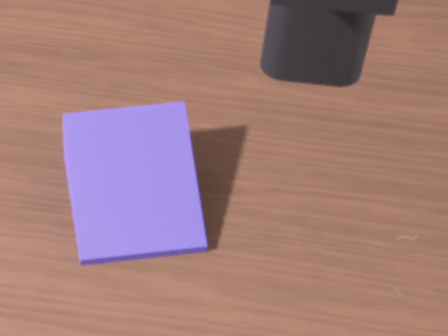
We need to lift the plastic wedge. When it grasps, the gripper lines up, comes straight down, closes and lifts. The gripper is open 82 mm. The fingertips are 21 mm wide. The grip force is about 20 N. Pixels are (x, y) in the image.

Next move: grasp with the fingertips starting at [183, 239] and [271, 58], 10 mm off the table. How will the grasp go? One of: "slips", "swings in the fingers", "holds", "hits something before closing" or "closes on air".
slips
